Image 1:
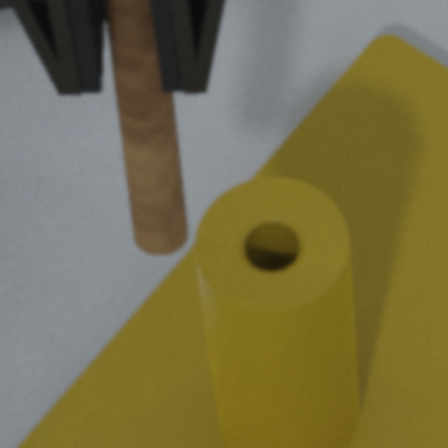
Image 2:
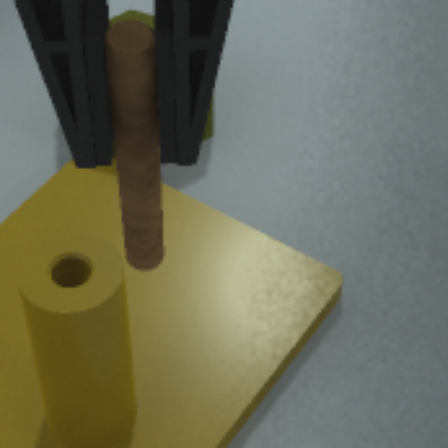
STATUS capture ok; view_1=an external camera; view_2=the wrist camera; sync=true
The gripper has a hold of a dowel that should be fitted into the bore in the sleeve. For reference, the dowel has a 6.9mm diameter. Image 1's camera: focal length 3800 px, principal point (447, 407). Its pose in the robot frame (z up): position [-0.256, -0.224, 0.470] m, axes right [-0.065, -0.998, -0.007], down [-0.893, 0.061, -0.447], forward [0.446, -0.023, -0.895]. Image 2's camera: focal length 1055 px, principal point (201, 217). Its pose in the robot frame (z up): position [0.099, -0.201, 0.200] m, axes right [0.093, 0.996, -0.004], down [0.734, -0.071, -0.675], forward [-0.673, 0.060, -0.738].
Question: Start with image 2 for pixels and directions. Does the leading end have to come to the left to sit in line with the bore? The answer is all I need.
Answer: Yes

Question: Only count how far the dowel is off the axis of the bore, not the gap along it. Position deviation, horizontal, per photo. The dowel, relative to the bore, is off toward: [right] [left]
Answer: Right

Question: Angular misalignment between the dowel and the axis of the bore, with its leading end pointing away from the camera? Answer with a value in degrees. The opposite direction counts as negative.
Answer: 11.5

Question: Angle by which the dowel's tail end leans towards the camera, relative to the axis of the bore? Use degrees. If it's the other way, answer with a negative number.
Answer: 11.5

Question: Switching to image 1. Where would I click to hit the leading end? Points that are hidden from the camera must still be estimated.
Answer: (161, 237)

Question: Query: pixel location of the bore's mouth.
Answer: (271, 243)

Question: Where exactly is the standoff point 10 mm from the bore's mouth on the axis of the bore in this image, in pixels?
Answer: (267, 204)

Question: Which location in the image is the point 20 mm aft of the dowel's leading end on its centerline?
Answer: (148, 128)

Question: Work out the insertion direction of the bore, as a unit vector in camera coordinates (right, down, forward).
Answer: [0.01, 0.45, 0.89]

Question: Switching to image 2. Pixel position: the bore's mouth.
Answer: (70, 270)

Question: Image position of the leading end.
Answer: (144, 255)

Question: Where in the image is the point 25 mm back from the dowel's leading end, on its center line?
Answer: (139, 178)

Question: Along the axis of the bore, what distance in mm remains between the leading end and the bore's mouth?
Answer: 2.9 mm

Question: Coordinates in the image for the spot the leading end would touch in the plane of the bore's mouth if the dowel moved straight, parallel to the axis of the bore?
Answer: (145, 265)

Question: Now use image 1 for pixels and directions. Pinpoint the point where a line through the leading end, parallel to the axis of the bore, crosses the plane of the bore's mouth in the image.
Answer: (163, 248)

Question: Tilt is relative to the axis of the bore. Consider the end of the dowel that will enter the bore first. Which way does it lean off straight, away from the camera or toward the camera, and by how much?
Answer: Toward the camera, 11.4°
